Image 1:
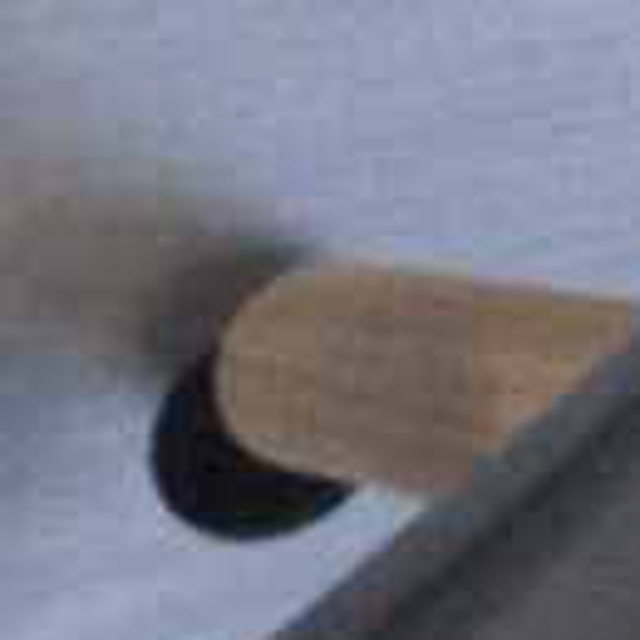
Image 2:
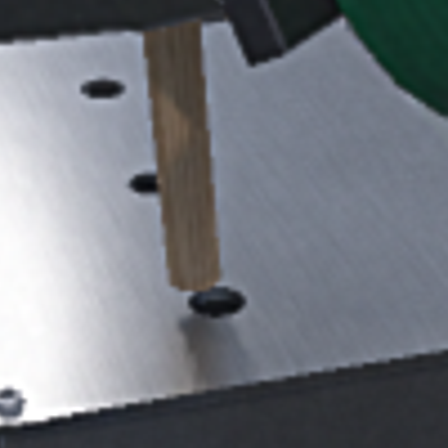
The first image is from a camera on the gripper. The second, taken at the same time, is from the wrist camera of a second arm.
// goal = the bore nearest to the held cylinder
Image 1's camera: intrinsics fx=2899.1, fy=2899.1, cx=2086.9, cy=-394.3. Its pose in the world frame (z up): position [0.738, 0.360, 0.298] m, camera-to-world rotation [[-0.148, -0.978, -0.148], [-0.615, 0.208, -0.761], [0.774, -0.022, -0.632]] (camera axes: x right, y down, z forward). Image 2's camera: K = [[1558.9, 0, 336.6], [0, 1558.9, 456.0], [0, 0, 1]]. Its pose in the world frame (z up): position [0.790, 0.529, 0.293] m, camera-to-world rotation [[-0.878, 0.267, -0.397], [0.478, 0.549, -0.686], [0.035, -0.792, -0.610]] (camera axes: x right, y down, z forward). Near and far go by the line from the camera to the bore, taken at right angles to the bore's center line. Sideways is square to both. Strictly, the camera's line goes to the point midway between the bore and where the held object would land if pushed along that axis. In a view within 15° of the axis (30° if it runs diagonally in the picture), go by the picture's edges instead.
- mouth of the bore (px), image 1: (274, 430)
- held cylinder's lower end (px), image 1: (329, 362)
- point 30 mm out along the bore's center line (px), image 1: (560, 549)
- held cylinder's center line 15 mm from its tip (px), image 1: (476, 391)
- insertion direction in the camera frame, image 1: [-0.77, 0.02, 0.63]
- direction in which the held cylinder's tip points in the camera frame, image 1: [-0.78, 0.08, 0.62]
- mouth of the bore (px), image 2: (217, 301)
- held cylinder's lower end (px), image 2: (194, 278)
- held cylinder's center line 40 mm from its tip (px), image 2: (174, 58)
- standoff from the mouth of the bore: 5.0 mm
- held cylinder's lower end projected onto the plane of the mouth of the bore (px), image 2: (195, 302)
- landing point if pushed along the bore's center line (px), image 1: (288, 347)

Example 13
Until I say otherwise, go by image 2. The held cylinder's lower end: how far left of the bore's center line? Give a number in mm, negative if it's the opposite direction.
3.8

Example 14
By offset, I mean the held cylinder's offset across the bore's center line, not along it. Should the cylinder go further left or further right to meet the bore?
right

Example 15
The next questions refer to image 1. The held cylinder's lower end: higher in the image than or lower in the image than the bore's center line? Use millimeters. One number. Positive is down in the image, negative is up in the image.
-3.5
